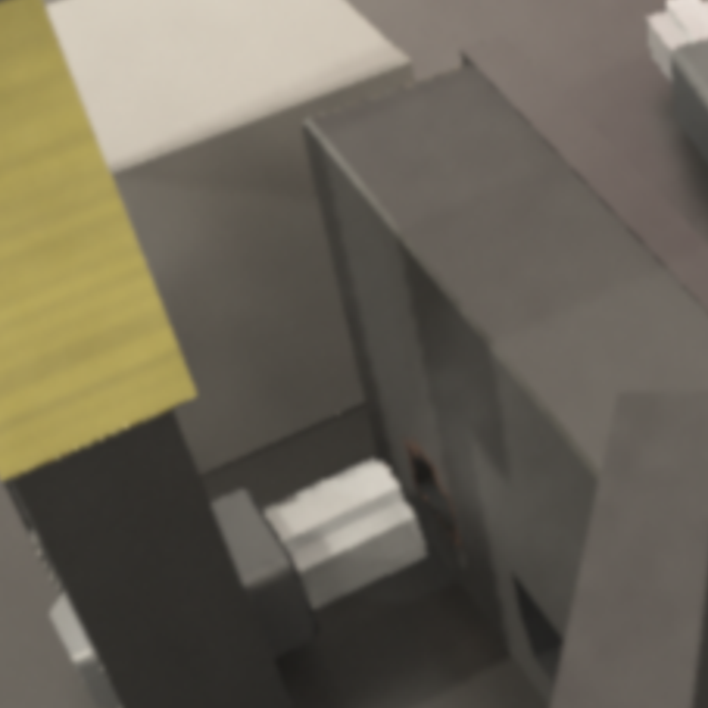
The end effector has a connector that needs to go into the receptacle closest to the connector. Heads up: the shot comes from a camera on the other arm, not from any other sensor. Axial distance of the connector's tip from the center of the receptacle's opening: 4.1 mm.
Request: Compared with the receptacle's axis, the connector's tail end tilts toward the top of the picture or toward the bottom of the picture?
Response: down
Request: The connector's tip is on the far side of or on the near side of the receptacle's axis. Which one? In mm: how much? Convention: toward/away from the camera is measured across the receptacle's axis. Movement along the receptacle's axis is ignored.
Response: 0.0 mm
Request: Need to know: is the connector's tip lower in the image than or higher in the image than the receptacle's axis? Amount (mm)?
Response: 0.0 mm
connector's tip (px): (401,505)
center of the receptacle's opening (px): (432,492)
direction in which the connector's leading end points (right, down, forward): [0.83, -0.43, 0.35]
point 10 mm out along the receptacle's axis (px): (355,525)
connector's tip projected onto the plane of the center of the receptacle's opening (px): (433,492)
